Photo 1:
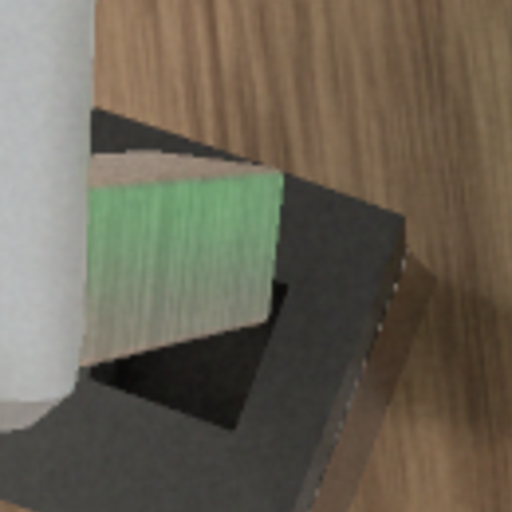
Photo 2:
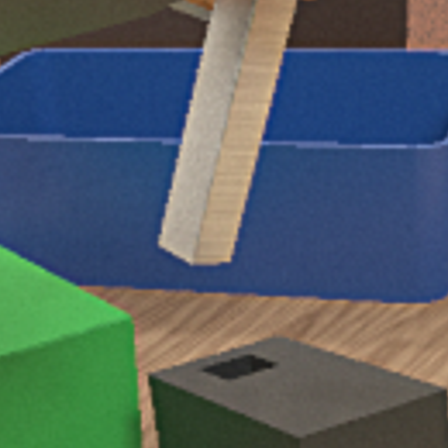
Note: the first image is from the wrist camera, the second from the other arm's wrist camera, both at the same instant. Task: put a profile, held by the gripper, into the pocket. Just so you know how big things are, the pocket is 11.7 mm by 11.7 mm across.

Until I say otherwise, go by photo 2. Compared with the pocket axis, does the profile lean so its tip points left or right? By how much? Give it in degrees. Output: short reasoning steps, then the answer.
Tip at (194,252)
30 mm back along its center line: (233,91)
If it were straight, that would be at (171,86)
The difference has a component of 60.9 px right
At about 5.7 px/mm, that's 60.9 / 5.7 = 10.7 mm
Its back end leans asin(10.7 / 30) = 21° that way, so its tip points left
Final answer: Left, 21°
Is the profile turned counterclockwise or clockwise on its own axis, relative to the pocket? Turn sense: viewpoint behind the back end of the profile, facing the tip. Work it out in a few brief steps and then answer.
Across its tip, its midline runs from (174,253) to (214,252)
Matched to the pocket, that would run from (171,251) to (217,254)
So it's rolled about 11° counterclockwise
Final answer: Counterclockwise
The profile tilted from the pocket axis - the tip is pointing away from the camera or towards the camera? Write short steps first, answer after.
If it were straight, the profile would be seen about 78° from end-on
It's seen about 73° from end-on
Its back end leans 78 - 73 = 5° towards the camera, so its tip points away from the camera
Final answer: Away
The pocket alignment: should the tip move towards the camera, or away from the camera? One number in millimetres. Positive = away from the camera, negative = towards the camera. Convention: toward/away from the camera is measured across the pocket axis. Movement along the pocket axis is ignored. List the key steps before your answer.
Tip at (194,252), pocket at (239,367)
Gap along the axis ≈ 23.2 mm
Pushed straight in, it lands at (210,372)
Its miss has a component of 1.6 px towards the camera
Scale that way ≈ 1.53 px/mm
Offset = 1.6 / 1.53 = 1.0 mm
Final answer: 1.0
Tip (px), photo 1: (203,236)
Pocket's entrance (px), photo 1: (187,331)
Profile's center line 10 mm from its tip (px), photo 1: (132,246)
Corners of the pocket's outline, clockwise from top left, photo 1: (141,232), (289,285), (234,432), (87,378)
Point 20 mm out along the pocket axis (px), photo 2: (225,264)
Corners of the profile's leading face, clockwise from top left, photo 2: (157,243), (197,242), (231,262), (191,263)
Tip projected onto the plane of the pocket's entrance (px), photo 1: (233,273)
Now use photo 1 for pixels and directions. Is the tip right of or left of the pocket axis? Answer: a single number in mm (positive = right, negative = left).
3.4
